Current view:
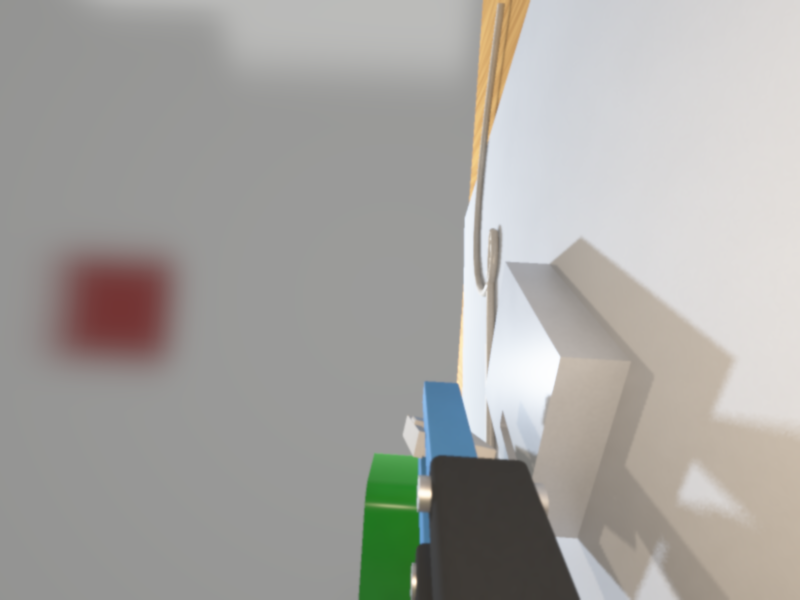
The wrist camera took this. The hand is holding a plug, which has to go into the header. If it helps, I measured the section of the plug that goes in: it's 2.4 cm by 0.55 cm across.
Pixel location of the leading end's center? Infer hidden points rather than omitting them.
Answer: (480, 450)
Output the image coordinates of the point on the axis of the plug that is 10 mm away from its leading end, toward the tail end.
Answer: (444, 441)
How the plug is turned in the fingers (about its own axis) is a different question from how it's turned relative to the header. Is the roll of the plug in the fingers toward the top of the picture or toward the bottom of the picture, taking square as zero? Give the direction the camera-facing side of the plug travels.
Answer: Up
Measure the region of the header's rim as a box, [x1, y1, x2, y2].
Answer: [499, 409, 520, 491]
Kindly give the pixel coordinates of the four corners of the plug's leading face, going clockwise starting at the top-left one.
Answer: (471, 431), (497, 450), (492, 473), (467, 450)
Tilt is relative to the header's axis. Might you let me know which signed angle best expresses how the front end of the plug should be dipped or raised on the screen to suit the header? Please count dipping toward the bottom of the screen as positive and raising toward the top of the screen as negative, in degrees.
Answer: -8.9°
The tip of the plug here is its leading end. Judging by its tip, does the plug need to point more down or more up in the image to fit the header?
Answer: up
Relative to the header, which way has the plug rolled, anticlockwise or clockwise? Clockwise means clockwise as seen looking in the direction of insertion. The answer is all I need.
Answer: Anticlockwise
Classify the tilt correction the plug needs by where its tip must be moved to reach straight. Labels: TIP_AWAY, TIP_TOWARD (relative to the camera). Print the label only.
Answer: TIP_TOWARD
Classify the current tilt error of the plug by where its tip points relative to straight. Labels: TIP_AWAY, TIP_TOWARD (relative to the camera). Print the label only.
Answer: TIP_AWAY
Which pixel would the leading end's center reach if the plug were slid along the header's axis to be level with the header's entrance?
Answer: (510, 452)
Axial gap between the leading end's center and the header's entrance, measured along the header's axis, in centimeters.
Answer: 0.78 cm
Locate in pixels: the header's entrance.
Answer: (509, 446)
